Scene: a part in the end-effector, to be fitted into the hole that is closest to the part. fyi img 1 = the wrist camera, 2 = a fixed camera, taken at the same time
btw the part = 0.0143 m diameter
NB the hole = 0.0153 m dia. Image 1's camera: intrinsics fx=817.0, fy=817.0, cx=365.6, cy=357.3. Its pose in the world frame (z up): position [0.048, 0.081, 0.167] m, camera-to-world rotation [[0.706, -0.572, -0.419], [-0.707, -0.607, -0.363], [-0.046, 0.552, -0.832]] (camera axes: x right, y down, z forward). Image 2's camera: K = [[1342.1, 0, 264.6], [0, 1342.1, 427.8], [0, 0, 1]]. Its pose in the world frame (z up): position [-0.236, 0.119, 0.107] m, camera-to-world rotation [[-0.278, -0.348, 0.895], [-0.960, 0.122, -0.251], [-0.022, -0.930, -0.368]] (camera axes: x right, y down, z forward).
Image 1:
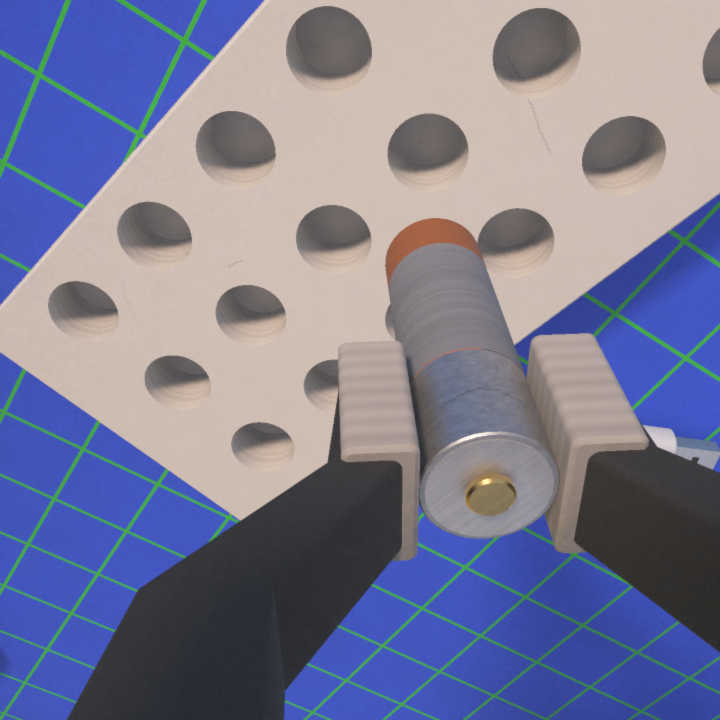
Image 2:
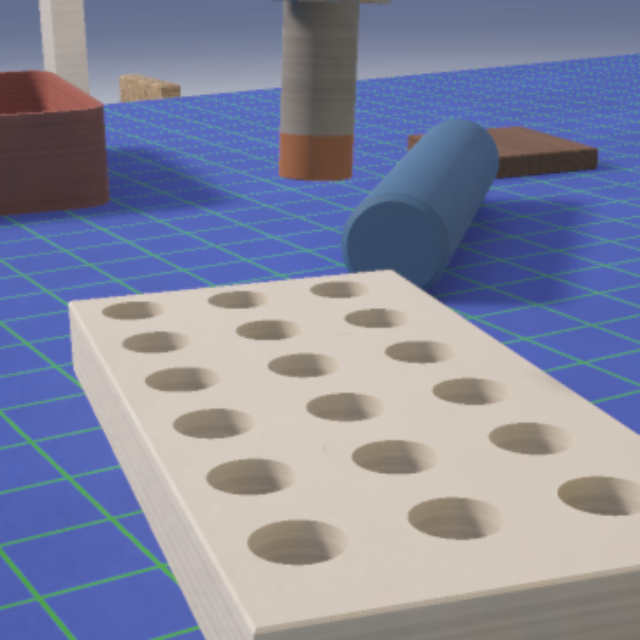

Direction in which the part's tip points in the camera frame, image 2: [-0.02, 0.96, 0.29]
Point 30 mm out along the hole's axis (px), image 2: (302, 221)
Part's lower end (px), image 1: (432, 261)
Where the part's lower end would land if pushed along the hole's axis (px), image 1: (428, 168)

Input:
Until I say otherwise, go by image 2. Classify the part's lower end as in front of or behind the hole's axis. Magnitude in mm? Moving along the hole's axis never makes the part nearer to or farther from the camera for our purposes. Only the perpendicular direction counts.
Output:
In front, 1 mm
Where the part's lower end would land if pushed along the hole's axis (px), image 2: (316, 366)

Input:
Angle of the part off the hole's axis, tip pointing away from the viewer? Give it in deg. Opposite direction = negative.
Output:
-4.6

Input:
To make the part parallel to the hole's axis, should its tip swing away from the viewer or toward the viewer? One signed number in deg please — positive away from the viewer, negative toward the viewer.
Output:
4.6
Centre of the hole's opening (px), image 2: (304, 365)
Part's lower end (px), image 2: (315, 177)
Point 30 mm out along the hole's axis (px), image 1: (431, 219)
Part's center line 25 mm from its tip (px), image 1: (455, 352)
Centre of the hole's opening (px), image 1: (427, 153)
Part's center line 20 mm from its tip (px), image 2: (319, 71)
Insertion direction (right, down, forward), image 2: [0.02, 0.93, 0.37]

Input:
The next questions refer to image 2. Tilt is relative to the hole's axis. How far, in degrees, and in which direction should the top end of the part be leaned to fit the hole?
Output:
2.5° to the left

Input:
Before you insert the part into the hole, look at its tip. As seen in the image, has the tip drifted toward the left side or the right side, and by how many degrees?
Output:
The left side, 2.5 degrees
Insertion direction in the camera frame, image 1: [0.05, -0.55, 0.83]
